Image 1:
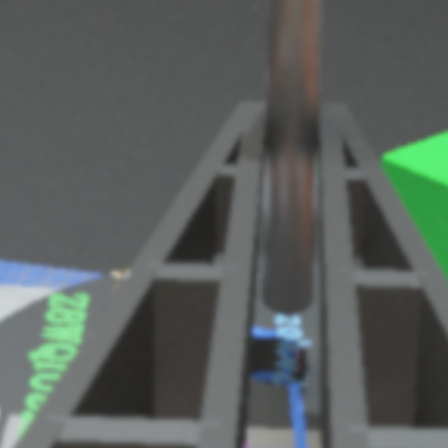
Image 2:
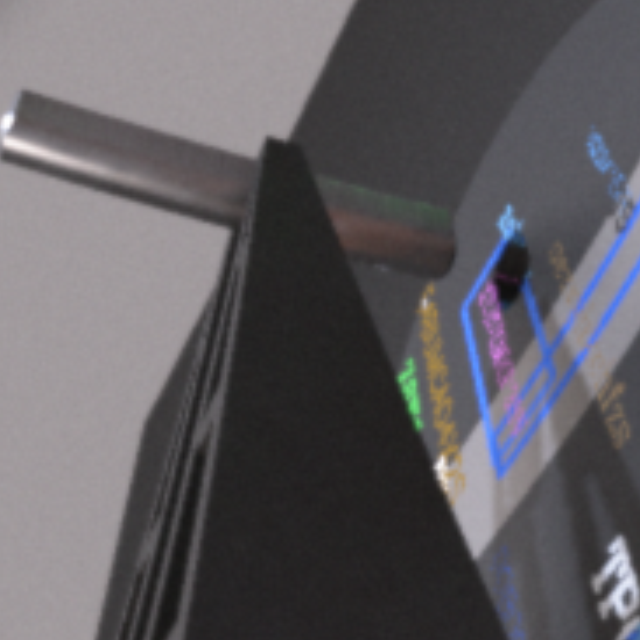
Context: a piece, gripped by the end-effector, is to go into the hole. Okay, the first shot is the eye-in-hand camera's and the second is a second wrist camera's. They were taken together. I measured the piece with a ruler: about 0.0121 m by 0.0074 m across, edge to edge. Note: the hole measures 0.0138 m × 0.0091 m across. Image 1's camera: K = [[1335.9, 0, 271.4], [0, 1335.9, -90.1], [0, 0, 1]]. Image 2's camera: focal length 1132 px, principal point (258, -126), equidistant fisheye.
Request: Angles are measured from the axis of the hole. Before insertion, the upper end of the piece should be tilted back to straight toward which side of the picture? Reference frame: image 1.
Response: Right
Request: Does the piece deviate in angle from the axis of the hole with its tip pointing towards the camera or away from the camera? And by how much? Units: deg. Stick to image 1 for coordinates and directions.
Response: Away, 4°
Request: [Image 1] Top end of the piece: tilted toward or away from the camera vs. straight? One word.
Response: toward
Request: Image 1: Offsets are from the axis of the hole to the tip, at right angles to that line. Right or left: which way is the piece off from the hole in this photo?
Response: It's off to the right.
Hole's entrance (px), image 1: (275, 357)
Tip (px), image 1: (287, 295)
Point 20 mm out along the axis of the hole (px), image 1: (287, 230)
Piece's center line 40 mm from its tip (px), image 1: (294, 33)
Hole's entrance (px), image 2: (509, 269)
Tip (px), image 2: (446, 246)
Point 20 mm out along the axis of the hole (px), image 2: (379, 225)
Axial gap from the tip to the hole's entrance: 10.4 mm
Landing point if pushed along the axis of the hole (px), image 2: (512, 268)
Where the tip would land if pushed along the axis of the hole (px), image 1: (281, 361)
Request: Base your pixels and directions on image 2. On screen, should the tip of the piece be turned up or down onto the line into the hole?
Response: down
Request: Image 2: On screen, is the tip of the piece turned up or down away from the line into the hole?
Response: up
